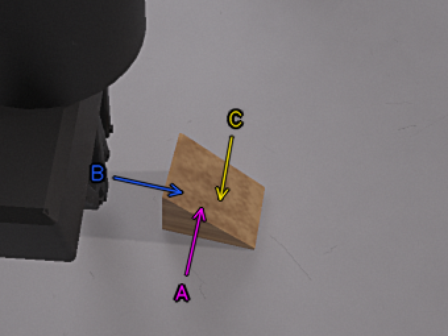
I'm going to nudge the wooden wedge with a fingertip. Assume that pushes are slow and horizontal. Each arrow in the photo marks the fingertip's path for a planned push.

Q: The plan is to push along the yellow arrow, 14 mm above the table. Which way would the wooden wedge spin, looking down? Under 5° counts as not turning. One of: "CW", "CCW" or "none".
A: CW
